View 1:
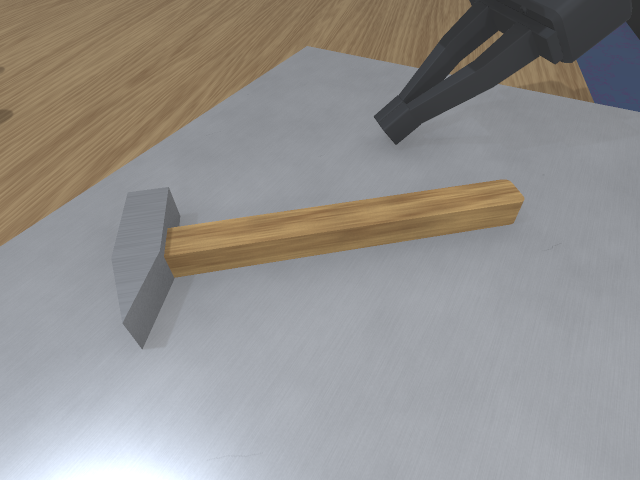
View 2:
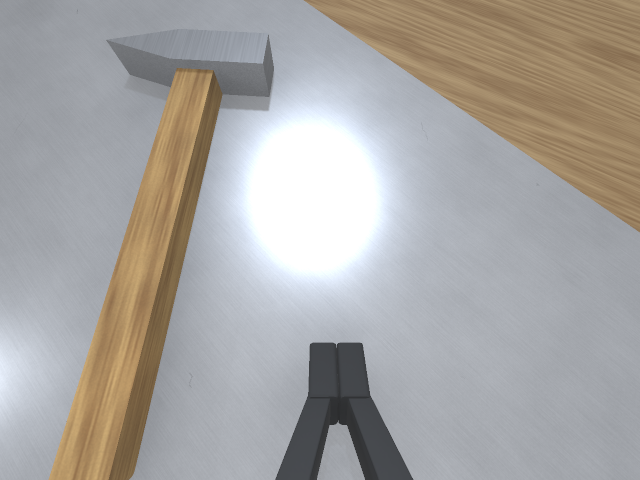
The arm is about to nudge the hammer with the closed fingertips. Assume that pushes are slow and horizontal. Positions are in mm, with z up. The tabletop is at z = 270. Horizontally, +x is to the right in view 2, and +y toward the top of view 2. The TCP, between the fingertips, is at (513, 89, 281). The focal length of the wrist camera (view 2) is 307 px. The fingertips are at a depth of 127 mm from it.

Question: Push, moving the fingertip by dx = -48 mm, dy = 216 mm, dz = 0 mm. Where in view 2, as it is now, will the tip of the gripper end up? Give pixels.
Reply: (256, 5)

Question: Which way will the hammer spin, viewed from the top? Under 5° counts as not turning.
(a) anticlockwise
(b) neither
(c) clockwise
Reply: a
